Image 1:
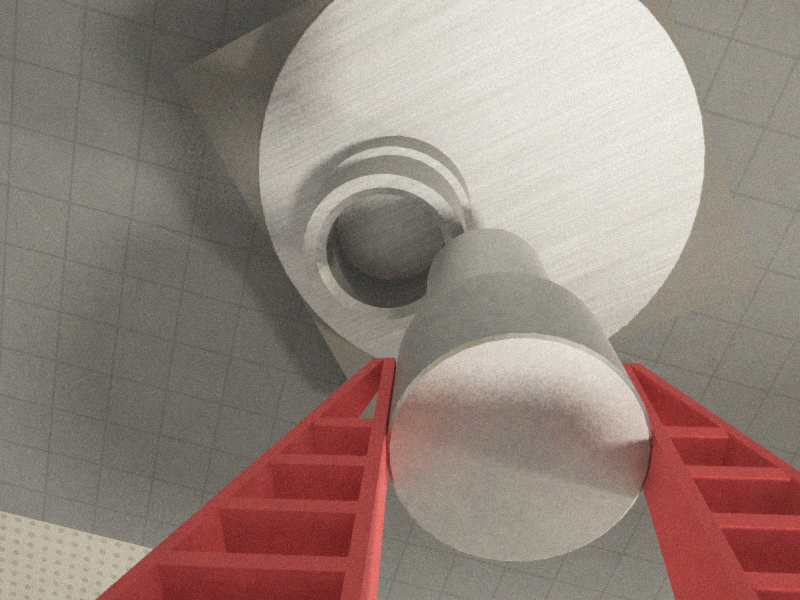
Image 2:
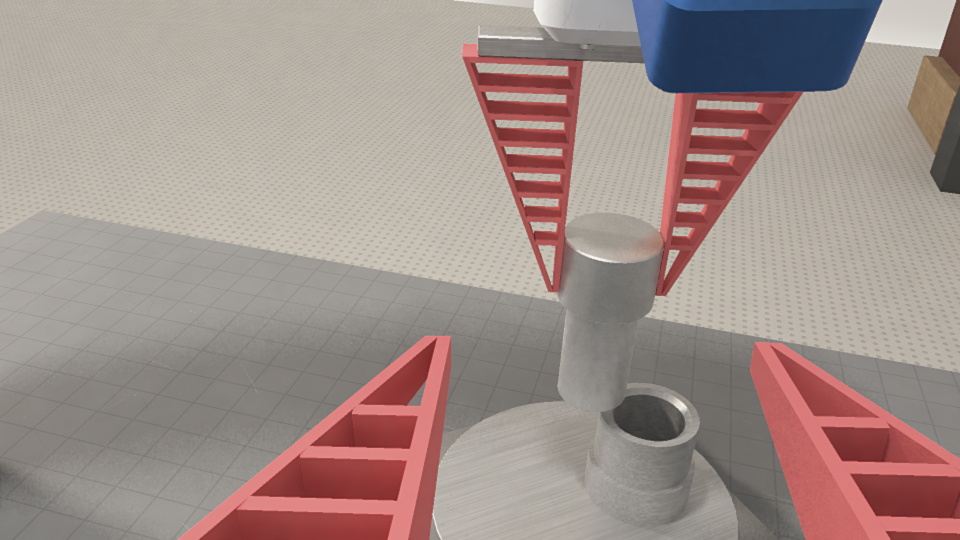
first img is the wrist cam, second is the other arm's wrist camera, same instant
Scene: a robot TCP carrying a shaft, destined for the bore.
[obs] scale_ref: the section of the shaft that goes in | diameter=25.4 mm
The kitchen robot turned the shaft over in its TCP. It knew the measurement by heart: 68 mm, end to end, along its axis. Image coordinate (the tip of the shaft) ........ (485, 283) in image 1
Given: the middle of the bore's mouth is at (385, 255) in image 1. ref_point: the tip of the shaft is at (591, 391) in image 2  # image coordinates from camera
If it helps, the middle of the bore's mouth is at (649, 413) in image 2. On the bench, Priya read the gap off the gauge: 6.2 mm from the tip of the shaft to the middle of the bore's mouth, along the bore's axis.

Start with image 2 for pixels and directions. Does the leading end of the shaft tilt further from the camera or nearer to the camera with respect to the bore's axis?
Further
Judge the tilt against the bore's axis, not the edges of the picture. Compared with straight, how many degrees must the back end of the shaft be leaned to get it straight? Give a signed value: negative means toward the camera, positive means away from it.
+2.1°
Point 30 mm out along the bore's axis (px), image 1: (372, 308)
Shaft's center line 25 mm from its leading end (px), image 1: (494, 327)
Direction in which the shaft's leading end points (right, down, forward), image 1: [0.05, -0.35, 0.94]
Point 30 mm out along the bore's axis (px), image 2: (661, 347)
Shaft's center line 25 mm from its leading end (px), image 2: (598, 338)
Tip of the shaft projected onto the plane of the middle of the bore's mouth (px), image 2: (589, 404)
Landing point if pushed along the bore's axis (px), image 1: (484, 273)
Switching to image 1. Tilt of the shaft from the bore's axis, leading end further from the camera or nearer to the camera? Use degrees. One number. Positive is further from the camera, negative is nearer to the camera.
2.2
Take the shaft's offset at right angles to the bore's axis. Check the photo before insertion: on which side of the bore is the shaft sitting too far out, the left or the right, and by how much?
The right, 22.4 mm
